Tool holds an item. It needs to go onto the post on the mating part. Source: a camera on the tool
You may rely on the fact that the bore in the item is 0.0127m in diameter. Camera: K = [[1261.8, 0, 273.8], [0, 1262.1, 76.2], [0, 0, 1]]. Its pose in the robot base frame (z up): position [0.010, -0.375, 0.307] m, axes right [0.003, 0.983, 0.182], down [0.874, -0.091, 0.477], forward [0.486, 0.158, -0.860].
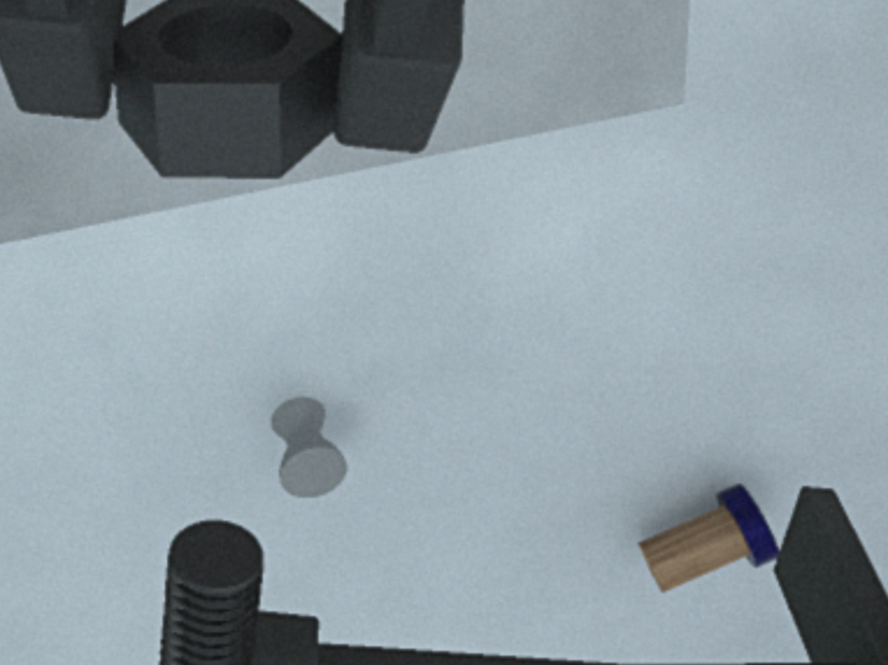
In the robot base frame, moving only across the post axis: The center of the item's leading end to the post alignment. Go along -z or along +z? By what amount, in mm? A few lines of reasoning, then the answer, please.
Move right ≈ 2.8 mm, along [0.09, 0.97, 0.21]
Move to the far side ≈ 3.0 mm, along [0.08, 0.20, -0.98]
z: 2.8 × 0.21 + 3.0 × -0.98 = -2.4 mm
Answer: 2.4 mm -z
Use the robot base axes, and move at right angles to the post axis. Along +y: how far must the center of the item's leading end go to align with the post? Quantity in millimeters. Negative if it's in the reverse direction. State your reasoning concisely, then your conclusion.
Move right ≈ 2.8 mm, along [0.09, 0.97, 0.21]
Move to the far side ≈ 3.0 mm, along [0.08, 0.20, -0.98]
y: 2.8 × 0.97 + 3.0 × 0.2 = 3.3 mm
Answer: 3.3
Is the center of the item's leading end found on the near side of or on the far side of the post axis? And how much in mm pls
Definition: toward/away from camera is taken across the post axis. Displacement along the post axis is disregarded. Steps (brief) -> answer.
Leading end at [229, 126], post at [216, 552]
Gap along the axis ≈ 58.7 mm
Pushed straight on, it lands at [191, 570]
Its miss has a component of 19.5 px to the near side
Scale that way ≈ 6.43 px/mm
Offset = 19.5 / 6.43 = 3.0 mm
Answer: 3.0 mm to the near side
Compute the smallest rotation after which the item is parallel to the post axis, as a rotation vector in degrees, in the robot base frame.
[0, -3, -7]
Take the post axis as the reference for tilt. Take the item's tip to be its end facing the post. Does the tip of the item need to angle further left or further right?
Further left
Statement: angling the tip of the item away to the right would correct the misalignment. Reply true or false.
false
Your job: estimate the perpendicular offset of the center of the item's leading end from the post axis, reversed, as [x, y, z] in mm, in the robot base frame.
[0.5, 3.3, -2.4]
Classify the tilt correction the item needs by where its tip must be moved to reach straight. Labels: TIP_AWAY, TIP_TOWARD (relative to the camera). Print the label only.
TIP_TOWARD
